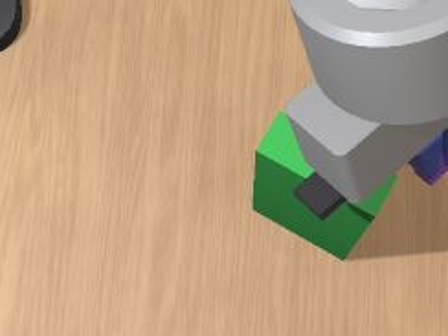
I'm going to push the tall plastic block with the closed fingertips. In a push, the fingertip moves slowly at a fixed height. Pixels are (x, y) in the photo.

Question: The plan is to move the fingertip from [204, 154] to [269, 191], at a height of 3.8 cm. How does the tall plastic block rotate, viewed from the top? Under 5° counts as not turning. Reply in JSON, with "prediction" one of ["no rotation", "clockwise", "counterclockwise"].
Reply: {"prediction": "no rotation"}
